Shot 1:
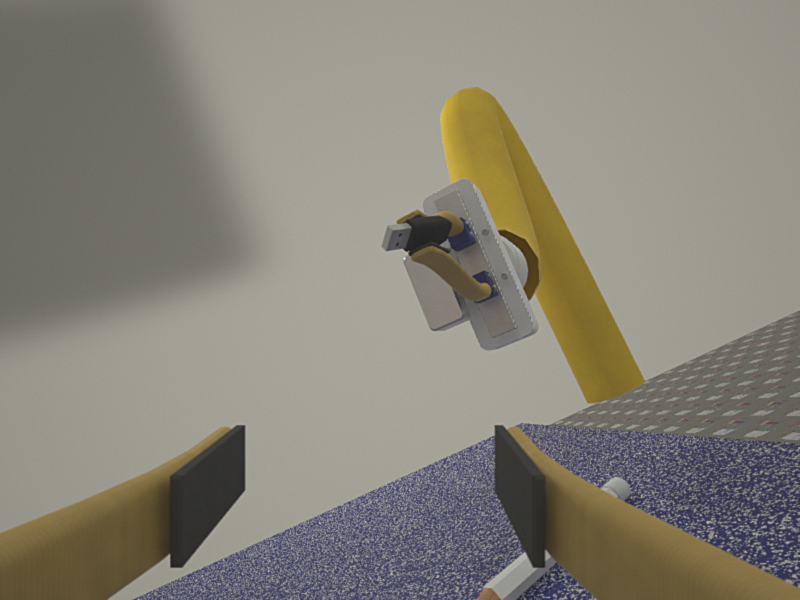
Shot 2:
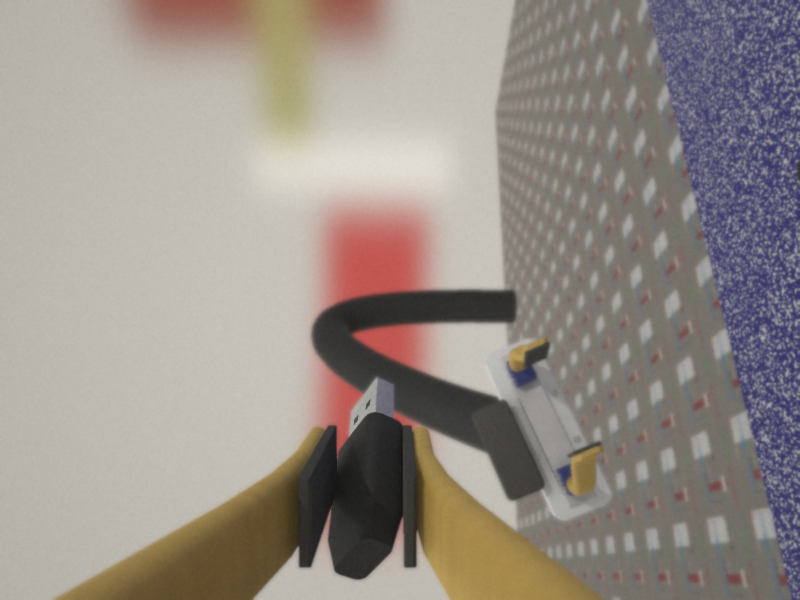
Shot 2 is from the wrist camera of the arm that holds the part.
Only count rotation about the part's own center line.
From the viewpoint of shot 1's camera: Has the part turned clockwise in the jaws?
no

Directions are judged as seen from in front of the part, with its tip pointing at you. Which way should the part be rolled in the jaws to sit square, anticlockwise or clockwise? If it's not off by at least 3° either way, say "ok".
clockwise
